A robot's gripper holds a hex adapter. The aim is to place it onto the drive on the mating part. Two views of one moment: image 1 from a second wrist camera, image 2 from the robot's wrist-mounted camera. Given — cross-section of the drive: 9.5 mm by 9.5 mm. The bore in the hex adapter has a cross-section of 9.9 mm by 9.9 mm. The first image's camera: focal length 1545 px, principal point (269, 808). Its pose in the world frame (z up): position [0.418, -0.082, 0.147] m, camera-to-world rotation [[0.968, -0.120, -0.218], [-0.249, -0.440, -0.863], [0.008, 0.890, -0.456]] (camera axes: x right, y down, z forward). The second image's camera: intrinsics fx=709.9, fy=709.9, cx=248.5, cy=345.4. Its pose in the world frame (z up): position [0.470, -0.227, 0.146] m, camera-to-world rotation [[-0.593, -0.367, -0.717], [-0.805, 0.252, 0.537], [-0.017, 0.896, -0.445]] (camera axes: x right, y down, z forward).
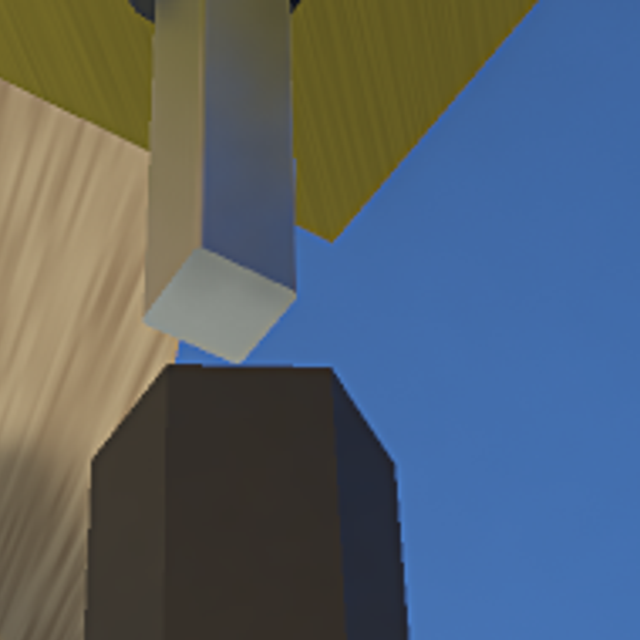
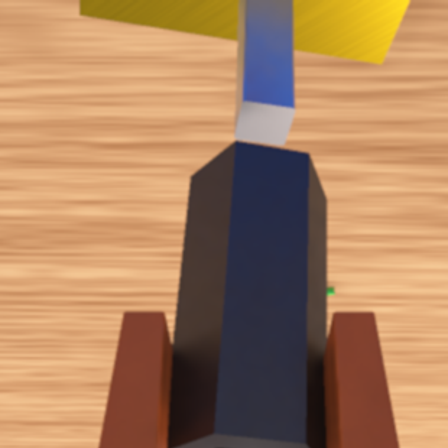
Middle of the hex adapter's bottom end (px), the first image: (244, 458)
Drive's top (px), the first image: (219, 308)
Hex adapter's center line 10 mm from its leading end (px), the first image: (246, 563)
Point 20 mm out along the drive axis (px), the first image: (217, 505)
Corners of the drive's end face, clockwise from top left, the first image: (197, 245), (300, 293), (238, 365), (139, 322)
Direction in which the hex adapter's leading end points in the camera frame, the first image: [-0.02, -0.88, 0.48]
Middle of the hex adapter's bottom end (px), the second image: (259, 186)
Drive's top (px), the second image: (264, 124)
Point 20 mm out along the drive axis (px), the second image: (263, 215)
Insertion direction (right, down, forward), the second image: [0.02, -0.90, 0.44]
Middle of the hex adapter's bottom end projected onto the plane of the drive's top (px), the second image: (260, 116)
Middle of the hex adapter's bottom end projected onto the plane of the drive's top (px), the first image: (243, 308)

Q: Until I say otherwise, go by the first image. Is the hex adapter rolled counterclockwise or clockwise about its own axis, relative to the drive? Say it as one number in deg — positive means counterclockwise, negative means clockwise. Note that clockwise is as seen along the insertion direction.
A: -1
